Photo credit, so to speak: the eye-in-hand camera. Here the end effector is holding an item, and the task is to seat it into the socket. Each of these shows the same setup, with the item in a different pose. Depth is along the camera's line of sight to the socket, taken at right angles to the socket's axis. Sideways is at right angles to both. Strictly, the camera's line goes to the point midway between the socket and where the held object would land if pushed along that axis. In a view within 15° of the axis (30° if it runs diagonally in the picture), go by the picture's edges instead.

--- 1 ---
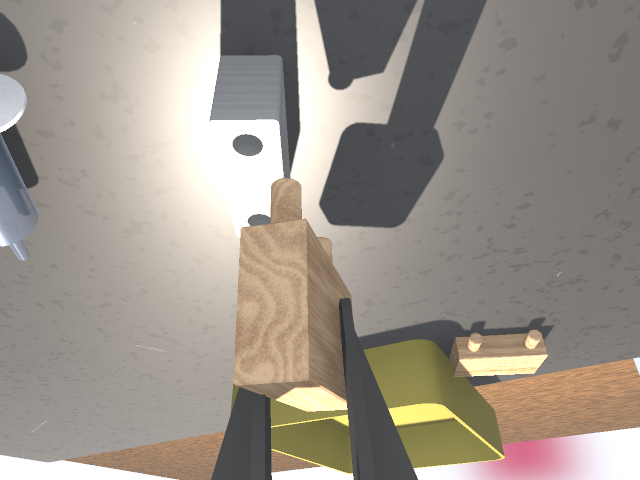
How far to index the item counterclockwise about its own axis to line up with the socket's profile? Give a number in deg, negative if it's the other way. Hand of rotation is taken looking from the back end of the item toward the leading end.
-14
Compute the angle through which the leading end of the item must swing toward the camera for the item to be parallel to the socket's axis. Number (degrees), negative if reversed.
-9
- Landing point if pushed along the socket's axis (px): (305, 180)

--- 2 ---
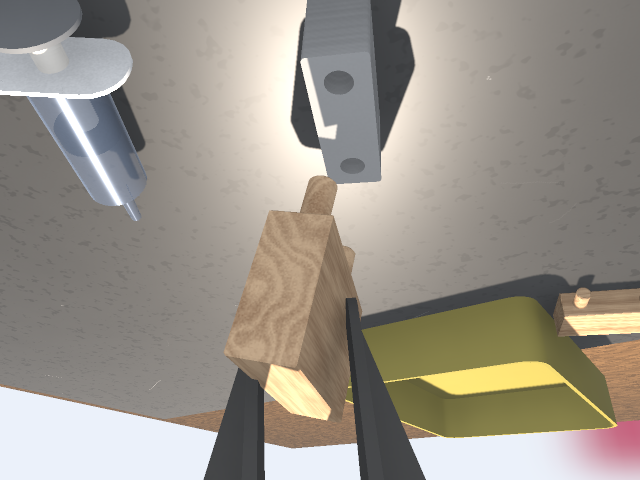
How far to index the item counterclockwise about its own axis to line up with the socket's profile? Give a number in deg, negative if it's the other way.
-2
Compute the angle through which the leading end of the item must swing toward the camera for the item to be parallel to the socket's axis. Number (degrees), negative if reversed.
-2
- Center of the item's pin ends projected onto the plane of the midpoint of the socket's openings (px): (337, 145)

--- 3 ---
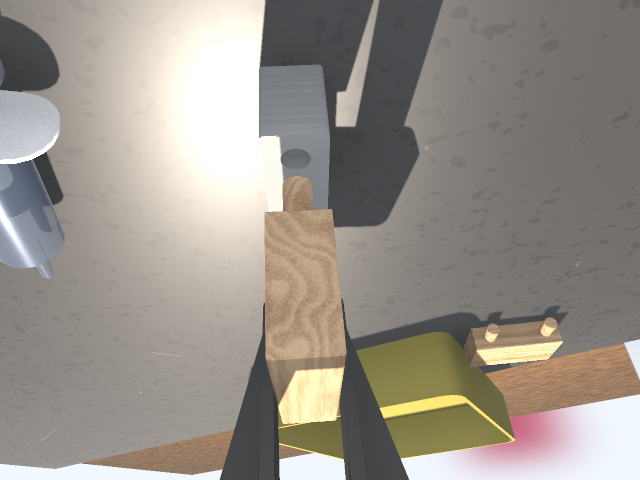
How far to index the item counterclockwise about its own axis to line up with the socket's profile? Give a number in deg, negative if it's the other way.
0
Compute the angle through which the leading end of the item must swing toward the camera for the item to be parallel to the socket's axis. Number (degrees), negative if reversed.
0
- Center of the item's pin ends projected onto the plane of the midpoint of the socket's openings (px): (297, 199)

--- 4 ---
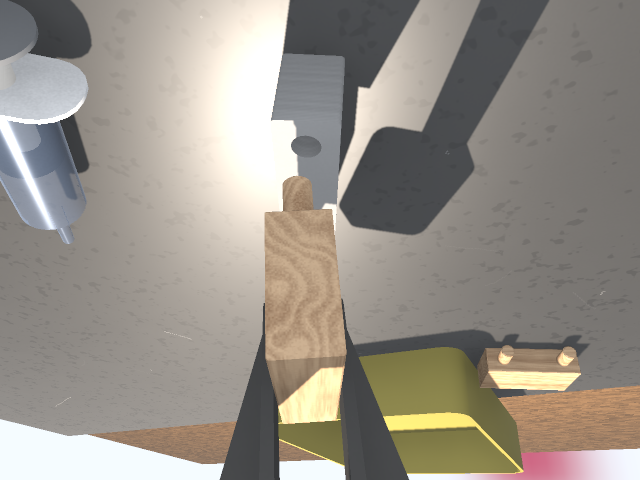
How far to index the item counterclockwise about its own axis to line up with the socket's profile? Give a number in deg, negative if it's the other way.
0
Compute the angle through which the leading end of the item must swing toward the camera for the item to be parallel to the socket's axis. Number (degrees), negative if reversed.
0
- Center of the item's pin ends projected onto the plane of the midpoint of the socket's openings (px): (302, 192)

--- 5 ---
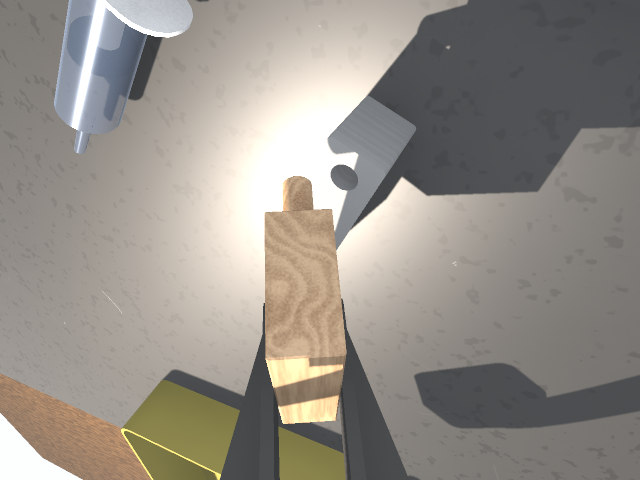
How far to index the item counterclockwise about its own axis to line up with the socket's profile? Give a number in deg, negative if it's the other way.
-19
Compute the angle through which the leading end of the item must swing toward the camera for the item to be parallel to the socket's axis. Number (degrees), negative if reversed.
-1
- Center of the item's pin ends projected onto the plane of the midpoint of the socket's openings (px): (309, 209)

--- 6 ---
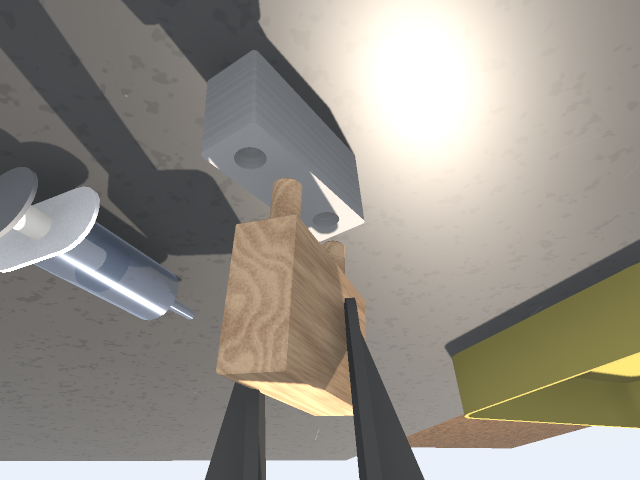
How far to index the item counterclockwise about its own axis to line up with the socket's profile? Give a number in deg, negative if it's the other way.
13
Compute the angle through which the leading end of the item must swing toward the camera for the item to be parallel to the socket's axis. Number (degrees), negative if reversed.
-5
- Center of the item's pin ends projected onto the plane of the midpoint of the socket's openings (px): (311, 203)

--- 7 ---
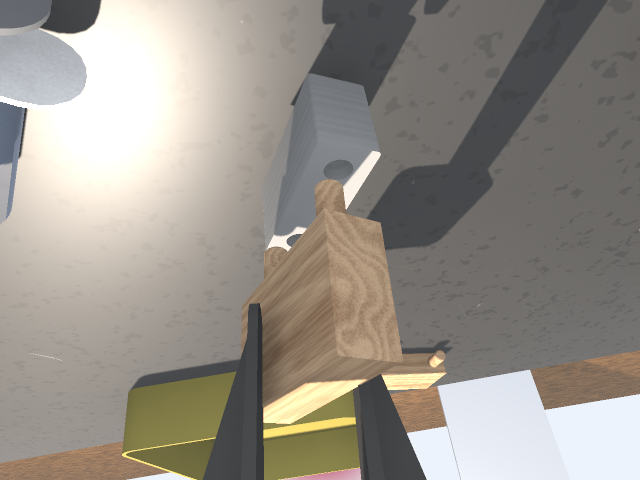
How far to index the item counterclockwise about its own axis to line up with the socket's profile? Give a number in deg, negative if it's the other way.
7
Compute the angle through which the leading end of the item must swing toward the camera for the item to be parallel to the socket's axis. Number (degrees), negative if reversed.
-1
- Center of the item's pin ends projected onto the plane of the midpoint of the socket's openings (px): (298, 206)

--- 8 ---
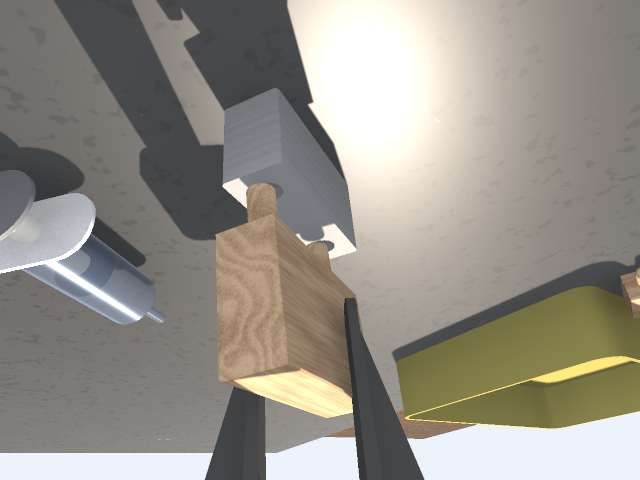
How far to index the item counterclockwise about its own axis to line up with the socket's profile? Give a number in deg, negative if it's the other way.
2
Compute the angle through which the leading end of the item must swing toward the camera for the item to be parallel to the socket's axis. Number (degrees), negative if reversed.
0
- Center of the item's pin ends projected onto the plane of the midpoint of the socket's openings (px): (290, 213)
